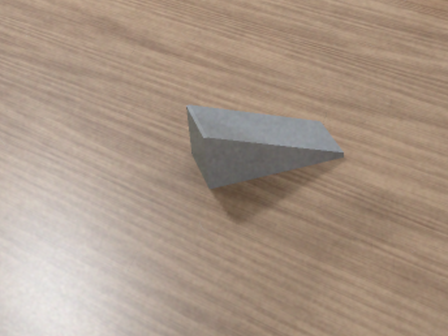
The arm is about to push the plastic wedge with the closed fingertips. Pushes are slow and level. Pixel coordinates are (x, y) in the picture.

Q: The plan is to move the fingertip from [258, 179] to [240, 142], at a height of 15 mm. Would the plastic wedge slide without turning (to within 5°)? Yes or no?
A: No
